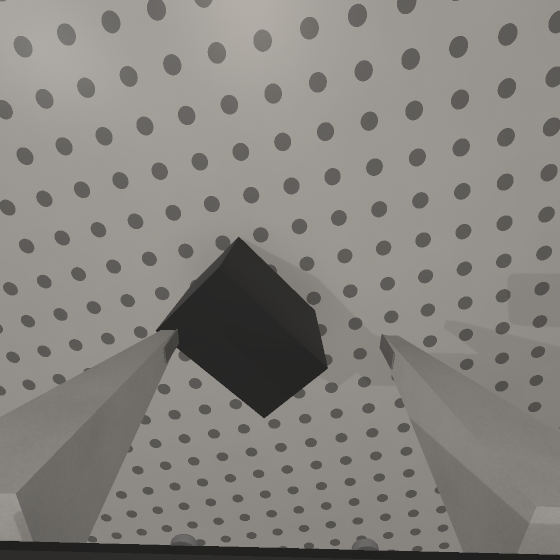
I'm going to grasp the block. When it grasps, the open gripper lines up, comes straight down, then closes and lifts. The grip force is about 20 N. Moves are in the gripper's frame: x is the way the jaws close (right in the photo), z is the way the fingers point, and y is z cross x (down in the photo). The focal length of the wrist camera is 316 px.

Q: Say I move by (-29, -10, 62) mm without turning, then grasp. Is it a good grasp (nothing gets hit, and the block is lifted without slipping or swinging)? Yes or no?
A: No

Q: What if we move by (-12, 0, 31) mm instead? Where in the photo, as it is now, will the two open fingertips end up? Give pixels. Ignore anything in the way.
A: (175, 309) and (345, 313)

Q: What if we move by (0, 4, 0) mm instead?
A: (179, 342) and (379, 347)

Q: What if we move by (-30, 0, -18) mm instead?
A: (99, 354) and (325, 359)

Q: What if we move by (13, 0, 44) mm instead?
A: (220, 301) and (380, 305)

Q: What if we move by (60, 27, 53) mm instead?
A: (292, 334) and (439, 337)

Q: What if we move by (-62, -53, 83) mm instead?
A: (119, 206) and (265, 209)

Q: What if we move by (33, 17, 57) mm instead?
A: (254, 317) and (401, 320)

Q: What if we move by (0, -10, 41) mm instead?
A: (197, 287) and (363, 291)
